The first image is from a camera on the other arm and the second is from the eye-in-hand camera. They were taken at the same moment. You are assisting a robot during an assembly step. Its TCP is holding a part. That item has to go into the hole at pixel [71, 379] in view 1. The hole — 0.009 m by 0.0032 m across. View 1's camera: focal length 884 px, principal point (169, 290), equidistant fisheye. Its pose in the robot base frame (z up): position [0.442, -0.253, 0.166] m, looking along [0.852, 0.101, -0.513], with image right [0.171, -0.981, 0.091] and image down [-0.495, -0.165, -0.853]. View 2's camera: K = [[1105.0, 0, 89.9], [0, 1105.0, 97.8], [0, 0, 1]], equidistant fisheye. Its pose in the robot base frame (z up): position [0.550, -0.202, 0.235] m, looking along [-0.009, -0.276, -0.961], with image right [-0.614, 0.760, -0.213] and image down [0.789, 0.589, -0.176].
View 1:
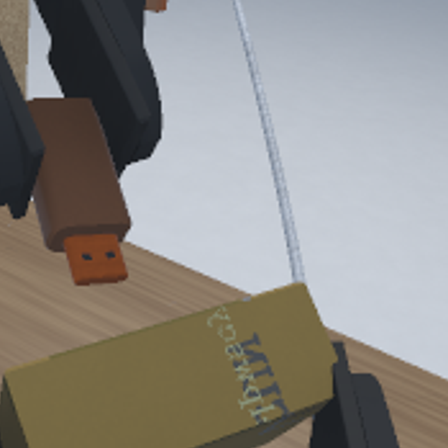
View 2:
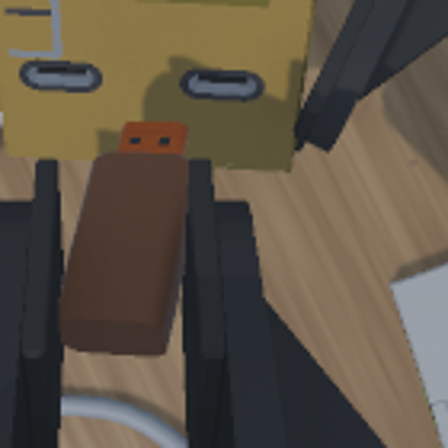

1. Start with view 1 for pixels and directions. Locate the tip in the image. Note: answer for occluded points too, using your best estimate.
(101, 280)

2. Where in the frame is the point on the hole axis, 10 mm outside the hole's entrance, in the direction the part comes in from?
(48, 313)

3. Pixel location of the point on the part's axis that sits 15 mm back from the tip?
(76, 191)

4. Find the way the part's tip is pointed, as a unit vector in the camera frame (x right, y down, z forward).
[0.28, 0.88, -0.39]

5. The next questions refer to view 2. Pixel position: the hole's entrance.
(222, 85)

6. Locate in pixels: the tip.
(155, 127)

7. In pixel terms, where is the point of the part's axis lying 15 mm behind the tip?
(134, 226)

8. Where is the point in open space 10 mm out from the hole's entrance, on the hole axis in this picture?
(220, 139)

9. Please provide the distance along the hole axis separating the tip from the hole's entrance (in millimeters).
12

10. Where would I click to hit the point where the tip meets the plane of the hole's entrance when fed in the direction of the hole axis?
(161, 64)

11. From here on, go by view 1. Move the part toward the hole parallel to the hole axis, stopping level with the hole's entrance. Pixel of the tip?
(130, 356)

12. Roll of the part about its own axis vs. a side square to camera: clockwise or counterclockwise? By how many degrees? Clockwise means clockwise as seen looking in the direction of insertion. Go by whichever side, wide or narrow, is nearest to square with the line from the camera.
25° counterclockwise

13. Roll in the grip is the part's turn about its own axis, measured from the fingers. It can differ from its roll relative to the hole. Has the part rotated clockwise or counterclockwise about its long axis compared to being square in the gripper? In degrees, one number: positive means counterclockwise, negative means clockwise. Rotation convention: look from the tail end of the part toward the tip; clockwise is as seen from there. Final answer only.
+12

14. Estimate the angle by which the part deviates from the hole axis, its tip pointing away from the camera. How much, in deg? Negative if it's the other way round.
-7

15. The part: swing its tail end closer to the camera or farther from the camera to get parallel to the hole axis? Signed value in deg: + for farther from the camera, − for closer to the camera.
-7

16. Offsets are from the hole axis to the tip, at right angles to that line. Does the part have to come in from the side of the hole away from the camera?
No

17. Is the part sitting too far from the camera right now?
No

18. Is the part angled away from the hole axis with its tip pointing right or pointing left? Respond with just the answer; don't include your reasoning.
Left

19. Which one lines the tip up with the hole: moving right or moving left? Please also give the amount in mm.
9 mm left

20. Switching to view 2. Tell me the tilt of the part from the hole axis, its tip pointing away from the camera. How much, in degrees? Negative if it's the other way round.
-5

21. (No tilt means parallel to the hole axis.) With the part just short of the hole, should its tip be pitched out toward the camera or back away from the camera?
Back away from the camera

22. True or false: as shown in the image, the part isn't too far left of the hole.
False

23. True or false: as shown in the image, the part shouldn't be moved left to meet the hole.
True
